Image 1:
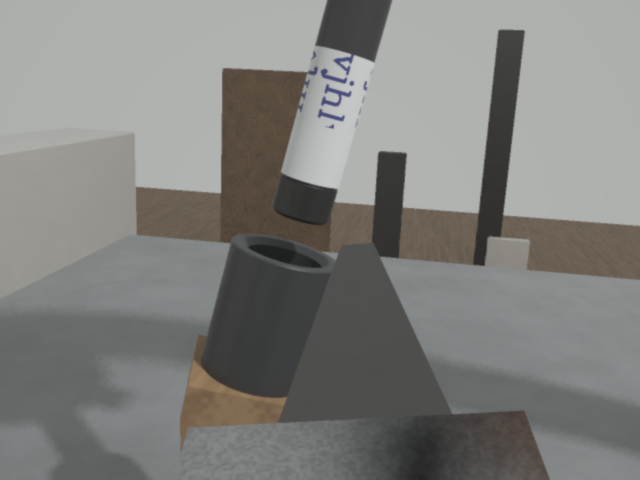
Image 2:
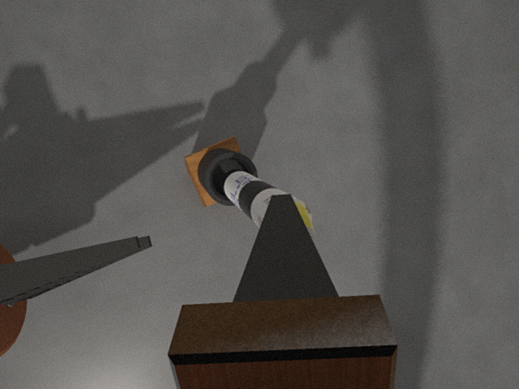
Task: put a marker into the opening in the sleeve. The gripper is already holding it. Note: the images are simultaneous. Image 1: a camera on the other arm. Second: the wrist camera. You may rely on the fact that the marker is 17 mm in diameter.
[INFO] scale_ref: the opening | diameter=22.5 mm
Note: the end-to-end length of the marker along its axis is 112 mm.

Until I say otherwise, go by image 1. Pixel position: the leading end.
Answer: [299, 216]
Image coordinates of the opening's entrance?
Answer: [286, 251]
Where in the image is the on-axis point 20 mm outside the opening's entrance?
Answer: [304, 185]
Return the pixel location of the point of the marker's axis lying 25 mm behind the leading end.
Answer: [323, 132]
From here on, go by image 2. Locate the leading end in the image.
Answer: [235, 183]
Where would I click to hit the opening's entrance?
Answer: [231, 179]
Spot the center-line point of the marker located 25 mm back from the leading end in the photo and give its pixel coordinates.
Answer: [245, 191]
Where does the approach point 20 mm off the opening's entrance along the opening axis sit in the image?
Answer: [238, 184]
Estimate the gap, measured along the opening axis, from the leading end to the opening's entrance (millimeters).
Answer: 11.0
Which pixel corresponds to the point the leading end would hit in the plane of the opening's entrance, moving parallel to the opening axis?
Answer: [231, 181]
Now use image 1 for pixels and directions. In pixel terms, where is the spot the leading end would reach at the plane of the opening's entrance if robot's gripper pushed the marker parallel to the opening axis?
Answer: [289, 252]
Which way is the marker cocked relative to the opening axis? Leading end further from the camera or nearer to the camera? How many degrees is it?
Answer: 0 degrees
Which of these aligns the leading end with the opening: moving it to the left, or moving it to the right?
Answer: Left
